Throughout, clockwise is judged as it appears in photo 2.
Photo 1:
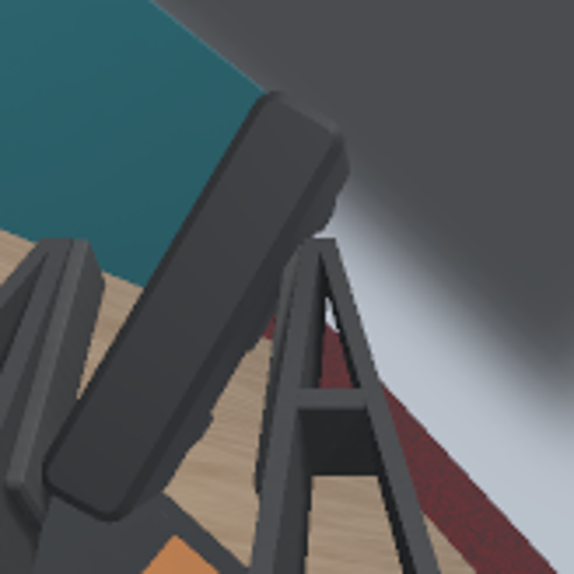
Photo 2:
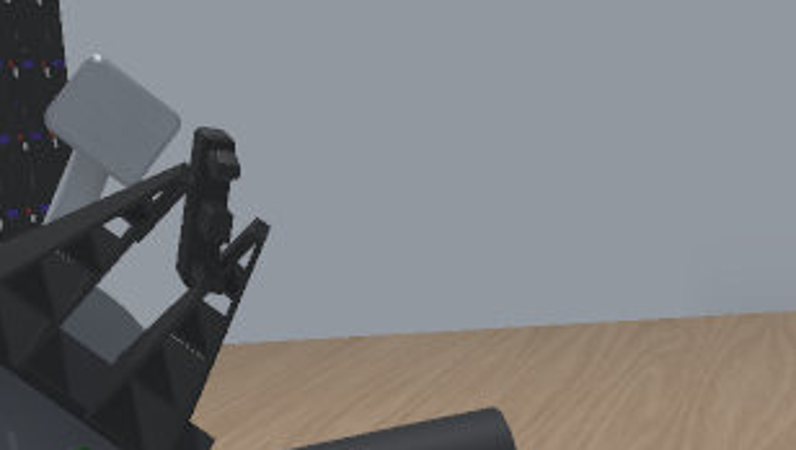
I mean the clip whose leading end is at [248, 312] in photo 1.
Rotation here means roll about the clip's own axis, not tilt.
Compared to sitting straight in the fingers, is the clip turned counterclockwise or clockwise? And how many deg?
Counterclockwise, 30°
